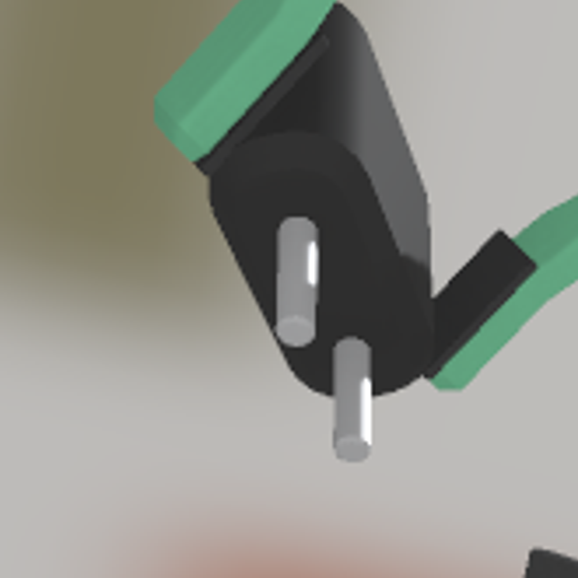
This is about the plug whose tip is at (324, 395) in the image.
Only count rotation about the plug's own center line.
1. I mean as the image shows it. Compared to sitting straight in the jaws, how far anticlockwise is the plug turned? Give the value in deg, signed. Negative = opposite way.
-20

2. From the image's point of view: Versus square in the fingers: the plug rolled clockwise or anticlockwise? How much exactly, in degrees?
Clockwise, 20°

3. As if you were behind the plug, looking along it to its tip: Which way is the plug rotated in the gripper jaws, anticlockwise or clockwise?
Anticlockwise

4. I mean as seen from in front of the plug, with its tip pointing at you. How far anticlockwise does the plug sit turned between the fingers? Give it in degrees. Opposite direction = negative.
-20

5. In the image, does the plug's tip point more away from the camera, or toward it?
Toward
